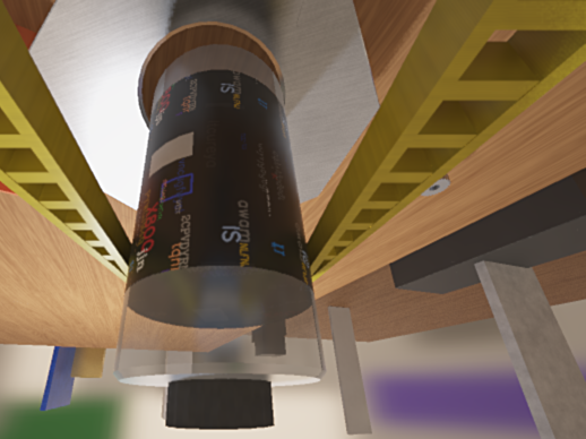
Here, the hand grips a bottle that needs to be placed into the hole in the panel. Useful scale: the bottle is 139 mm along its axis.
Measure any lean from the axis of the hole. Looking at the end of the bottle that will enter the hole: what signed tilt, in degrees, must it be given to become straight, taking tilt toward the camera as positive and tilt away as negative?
2°

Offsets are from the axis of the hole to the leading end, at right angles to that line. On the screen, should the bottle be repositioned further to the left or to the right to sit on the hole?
It should be repositioned further to the left.
